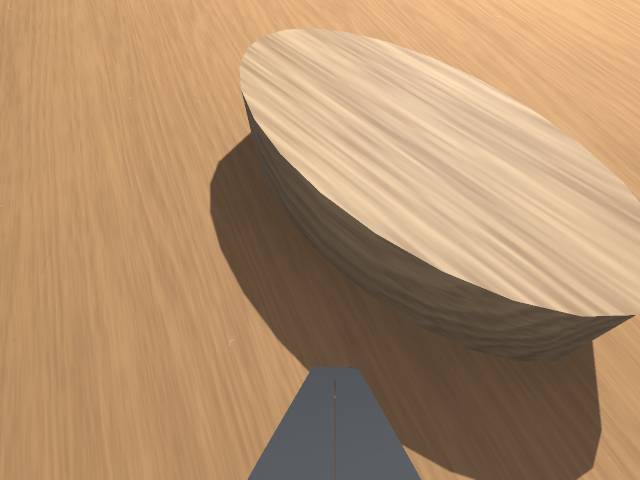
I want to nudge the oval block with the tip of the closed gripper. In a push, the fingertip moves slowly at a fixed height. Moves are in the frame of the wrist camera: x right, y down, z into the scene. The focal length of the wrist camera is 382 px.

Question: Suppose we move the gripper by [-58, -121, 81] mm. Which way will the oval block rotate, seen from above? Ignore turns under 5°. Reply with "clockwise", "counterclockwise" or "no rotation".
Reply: no rotation

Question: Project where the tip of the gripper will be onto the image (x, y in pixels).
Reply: [223, 99]
